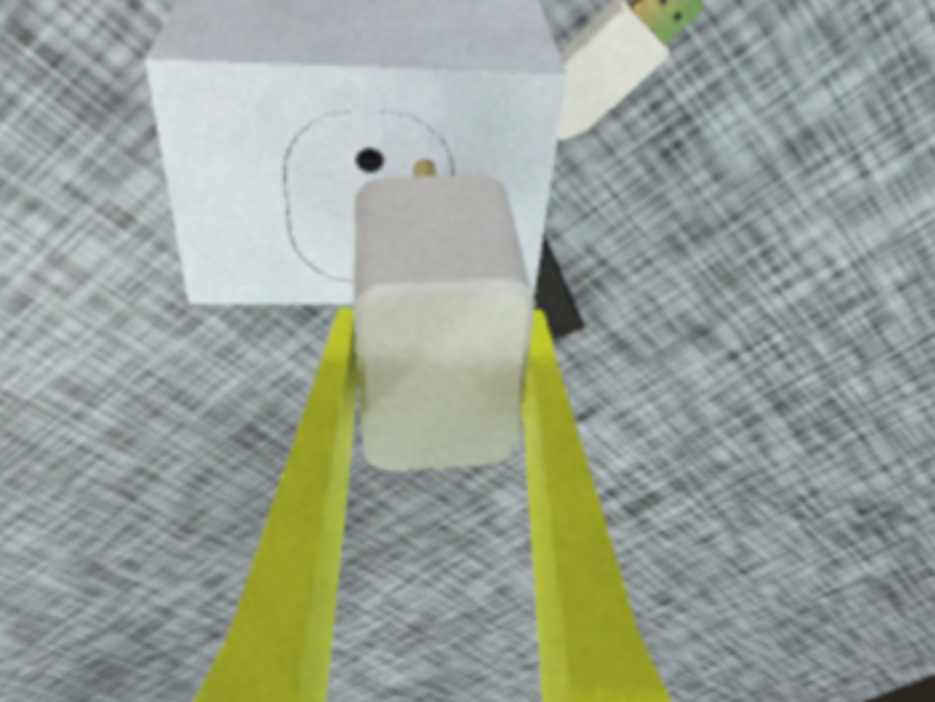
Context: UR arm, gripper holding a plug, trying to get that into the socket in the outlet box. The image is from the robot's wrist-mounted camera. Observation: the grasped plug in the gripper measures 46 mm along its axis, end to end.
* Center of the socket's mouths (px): (370, 203)
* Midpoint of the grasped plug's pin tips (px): (424, 210)
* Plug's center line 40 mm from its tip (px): (440, 359)
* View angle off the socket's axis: 34°
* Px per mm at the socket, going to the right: 5.2
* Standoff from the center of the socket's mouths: 3.3 mm
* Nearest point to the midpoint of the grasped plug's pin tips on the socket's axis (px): (369, 213)
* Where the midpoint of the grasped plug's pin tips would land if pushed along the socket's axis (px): (423, 200)
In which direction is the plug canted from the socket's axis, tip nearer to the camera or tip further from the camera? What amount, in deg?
0°
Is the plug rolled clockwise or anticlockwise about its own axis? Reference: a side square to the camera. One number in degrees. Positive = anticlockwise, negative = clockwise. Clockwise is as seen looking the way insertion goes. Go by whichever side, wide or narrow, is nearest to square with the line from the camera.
-5
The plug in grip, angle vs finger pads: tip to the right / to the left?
Left
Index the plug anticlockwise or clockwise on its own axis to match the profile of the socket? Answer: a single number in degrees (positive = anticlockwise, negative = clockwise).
-2
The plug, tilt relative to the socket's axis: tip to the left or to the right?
Left
